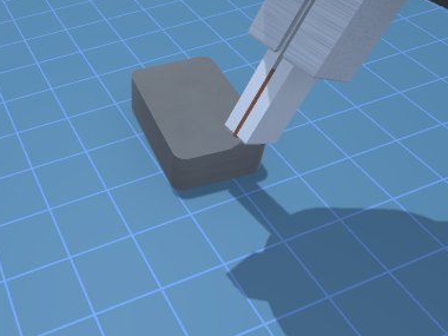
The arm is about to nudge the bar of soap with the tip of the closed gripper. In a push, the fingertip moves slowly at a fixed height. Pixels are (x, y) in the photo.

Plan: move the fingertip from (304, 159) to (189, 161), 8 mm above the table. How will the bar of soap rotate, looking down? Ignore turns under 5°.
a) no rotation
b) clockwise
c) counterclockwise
b
